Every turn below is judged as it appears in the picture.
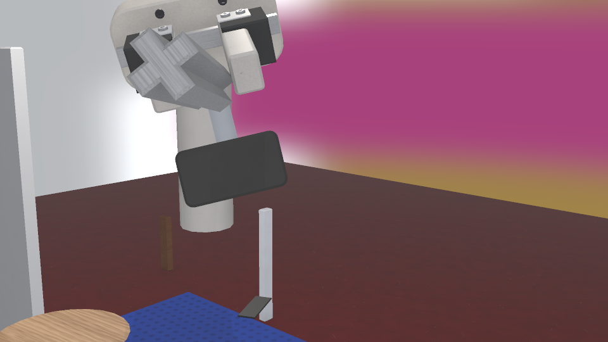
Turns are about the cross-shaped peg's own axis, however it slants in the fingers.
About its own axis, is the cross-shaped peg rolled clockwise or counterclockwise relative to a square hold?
Counterclockwise
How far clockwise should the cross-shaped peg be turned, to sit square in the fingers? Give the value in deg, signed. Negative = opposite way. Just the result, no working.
25
